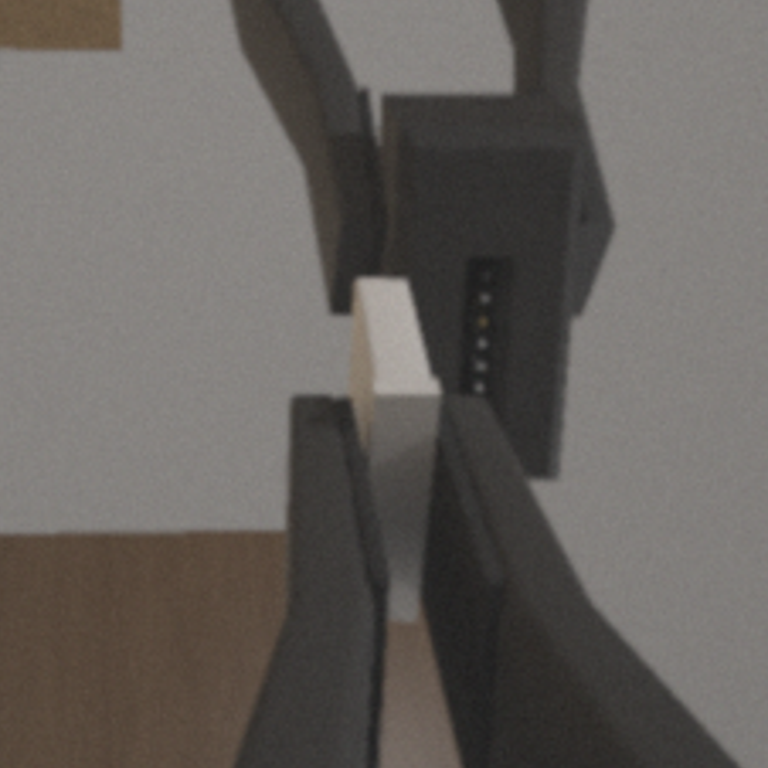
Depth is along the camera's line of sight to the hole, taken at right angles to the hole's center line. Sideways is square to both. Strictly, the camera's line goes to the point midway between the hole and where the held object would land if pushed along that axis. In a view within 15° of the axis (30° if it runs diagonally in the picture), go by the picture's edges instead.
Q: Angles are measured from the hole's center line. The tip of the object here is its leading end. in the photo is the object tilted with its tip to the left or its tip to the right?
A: right

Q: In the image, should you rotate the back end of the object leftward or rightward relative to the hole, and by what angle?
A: Rightward, 4.5°

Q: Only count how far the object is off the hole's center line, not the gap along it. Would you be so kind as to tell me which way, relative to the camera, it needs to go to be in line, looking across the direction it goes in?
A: Away from the camera

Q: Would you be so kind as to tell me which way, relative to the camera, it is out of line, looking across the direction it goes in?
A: Toward the camera

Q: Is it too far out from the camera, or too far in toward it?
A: Too far in toward the camera, 9.9 mm.

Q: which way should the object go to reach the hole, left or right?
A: right

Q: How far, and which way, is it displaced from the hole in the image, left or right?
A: 13.0 mm left

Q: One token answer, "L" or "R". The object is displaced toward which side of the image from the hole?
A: L

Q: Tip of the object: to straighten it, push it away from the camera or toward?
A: Away

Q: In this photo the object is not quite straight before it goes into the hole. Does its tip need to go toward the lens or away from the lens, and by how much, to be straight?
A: Away from the lens, 9.1°

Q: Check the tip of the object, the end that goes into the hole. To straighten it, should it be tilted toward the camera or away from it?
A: Away from it
